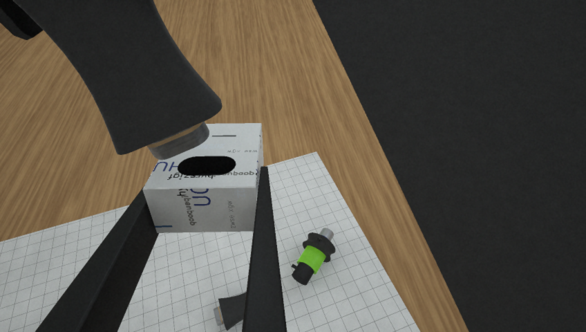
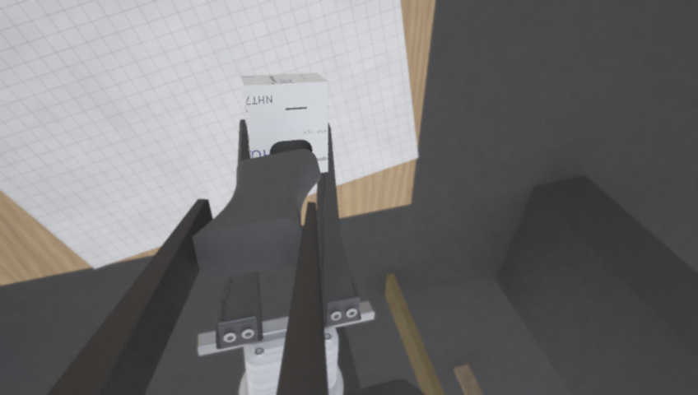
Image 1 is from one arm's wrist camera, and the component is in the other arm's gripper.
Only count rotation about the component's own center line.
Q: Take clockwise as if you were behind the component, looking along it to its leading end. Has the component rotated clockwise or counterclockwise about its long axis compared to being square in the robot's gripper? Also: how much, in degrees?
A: Counterclockwise, 13°
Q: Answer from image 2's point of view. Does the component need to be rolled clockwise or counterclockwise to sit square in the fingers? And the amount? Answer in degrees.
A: Clockwise, 13°
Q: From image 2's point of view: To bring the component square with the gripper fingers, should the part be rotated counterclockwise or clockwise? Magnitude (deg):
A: Clockwise, 13°
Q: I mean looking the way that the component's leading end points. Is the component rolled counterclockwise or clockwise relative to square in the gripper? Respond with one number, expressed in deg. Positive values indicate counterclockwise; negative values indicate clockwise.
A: 13
